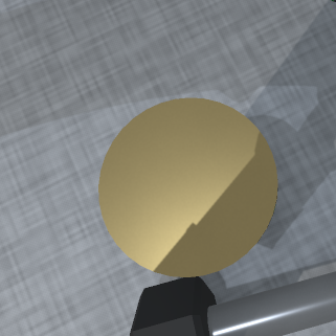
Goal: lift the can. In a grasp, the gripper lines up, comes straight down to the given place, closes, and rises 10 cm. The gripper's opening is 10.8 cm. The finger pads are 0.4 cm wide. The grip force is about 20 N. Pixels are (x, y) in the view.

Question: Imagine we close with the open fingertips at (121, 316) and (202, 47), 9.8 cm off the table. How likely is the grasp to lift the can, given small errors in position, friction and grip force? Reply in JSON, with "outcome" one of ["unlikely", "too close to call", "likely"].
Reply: {"outcome": "too close to call"}
